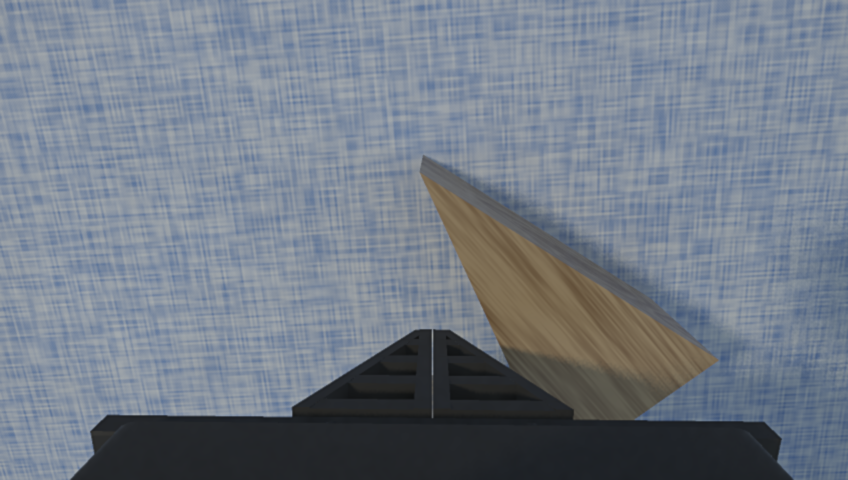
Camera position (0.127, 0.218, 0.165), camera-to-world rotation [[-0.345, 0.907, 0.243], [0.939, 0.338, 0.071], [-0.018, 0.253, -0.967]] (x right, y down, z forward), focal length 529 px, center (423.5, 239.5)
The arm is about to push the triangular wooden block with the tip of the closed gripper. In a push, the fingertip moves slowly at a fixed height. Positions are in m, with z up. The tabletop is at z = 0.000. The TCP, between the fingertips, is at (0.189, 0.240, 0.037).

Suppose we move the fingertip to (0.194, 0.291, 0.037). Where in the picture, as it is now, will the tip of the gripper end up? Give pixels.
(600, 433)

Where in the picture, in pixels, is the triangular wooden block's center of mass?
(551, 310)

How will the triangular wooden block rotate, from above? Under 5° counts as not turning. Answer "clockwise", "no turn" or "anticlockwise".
anticlockwise
